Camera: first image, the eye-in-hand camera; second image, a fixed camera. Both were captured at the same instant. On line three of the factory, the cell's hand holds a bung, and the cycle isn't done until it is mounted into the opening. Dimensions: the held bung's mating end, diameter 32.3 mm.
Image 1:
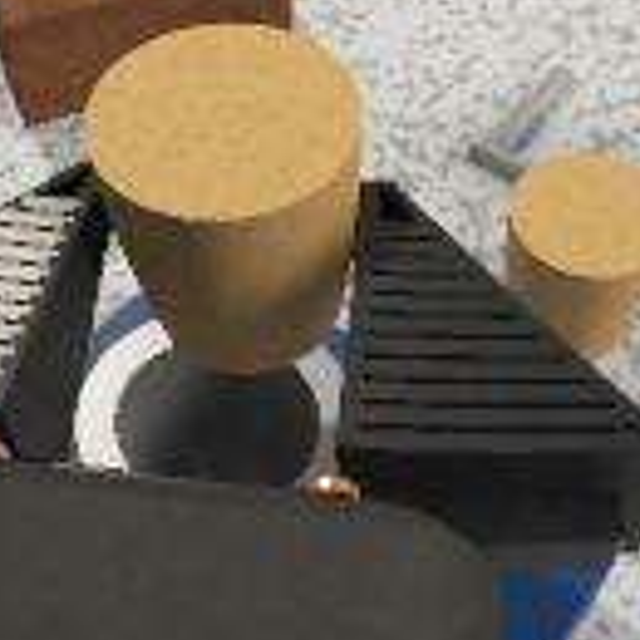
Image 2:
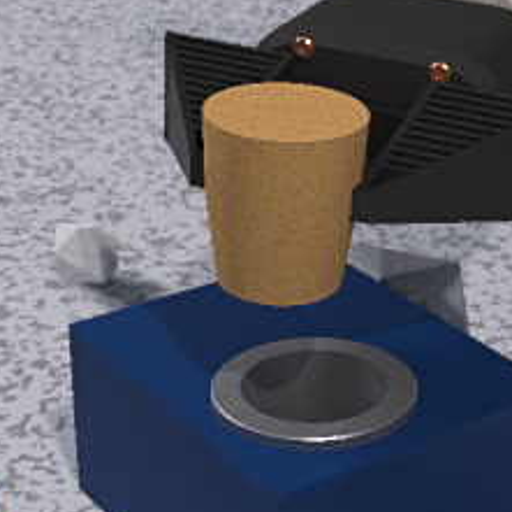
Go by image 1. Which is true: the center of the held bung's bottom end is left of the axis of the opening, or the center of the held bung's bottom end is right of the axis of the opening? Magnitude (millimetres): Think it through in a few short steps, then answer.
Bottom at (248, 296), opening at (217, 419)
Gap along the axis ≈ 28.0 mm
Pushed straight in, it lands at (256, 394)
Its miss has a component of 42.0 px right
Scale that way ≈ 6.23 px/mm
Offset = 42.0 / 6.23 = 6.7 mm
Final answer: Right, 6.7 mm
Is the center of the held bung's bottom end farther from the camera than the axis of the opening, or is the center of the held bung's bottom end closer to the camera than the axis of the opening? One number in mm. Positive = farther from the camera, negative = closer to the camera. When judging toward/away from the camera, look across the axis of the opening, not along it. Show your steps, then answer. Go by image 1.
Image 1: bottom at (248, 296), opening at (217, 419)
Image 2: bottom at (279, 276), opening at (314, 384)
Let g be the gap along the axis, d the offset away from image 1's camera, and s the offset to the right in image 1
s ≈ 6.7 mm
In image 1 it looks 17.5 mm out along the axis: 0.5 g + 0.87 d - 0.03 s = 17.5
In image 2 it looks 23.0 mm out along the axis: 0.87 g - 0.48 d + 0.09 s = 23.0
Solving: g = 28.1 mm, d = 4.2 mm
Final answer: 4.2
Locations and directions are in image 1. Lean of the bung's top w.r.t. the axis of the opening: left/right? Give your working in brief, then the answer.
Bottom at (248, 296)
30 mm back along its center line: (227, 156)
If it were straight, that would be at (240, 156)
The difference has a component of 12.2 px left
At about 7.96 px/mm, that's 12.2 / 7.96 = 1.5 mm
Its top leans asin(1.5 / 30) = 3° that way, so its bottom points right
Final answer: Left
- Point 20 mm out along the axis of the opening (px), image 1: (207, 353)
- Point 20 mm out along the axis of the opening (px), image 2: (314, 303)
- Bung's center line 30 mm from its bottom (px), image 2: (284, 145)
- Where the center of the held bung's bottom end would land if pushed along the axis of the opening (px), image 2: (280, 392)
